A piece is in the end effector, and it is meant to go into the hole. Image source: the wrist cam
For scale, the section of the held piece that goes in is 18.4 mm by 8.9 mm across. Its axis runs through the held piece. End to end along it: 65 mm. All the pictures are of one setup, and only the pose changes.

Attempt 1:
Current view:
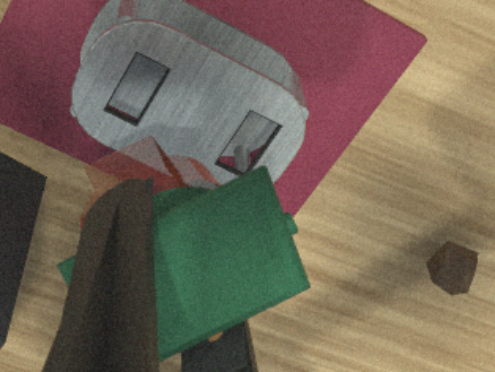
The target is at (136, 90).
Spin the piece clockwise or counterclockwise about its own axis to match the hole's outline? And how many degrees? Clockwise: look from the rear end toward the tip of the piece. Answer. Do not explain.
41° counterclockwise

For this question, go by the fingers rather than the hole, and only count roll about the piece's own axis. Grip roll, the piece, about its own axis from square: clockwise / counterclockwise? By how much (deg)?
14° clockwise

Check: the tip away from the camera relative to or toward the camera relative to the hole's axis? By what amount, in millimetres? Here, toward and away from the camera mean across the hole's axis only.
6 mm away
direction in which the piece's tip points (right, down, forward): [-0.25, -0.38, 0.89]
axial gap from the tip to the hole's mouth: 30 mm

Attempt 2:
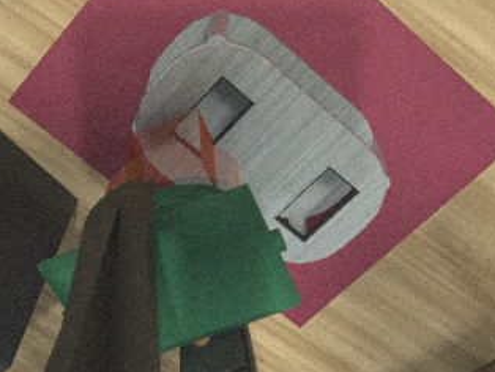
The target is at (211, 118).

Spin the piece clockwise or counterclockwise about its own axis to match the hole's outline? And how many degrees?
26° counterclockwise

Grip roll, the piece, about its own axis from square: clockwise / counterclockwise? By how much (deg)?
10° clockwise

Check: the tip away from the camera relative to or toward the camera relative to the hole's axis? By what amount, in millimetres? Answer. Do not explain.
5 mm away
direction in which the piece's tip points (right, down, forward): [0.00, -0.52, 0.85]
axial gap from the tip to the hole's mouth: 3 mm

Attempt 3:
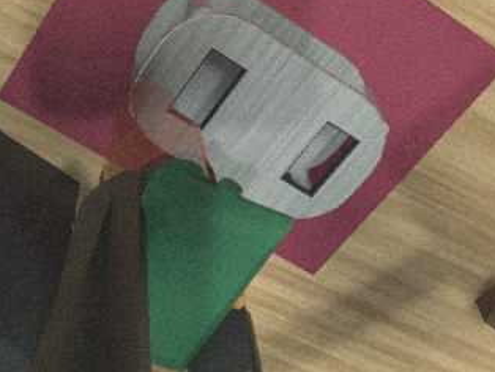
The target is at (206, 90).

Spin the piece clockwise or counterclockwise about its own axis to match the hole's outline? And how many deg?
5° clockwise

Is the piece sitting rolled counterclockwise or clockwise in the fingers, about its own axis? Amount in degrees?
27° counterclockwise

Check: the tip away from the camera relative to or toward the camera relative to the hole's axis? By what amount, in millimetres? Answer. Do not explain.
2 mm away
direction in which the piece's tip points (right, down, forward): [-0.13, -0.59, 0.79]
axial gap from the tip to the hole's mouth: 8 mm

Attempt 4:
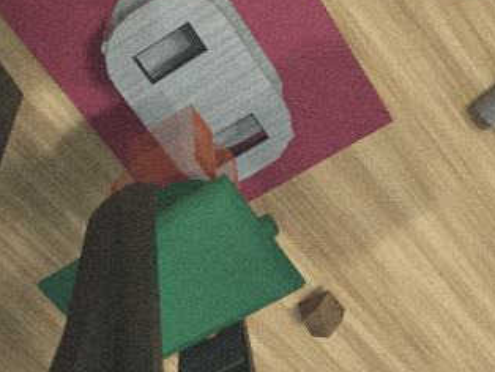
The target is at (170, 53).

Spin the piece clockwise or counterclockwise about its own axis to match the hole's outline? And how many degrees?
0°

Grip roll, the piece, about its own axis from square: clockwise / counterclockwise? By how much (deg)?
0°

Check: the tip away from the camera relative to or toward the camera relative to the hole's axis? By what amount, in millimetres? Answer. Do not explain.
0 mm
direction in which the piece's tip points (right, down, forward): [0.00, -0.52, 0.85]
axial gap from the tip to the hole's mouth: 53 mm
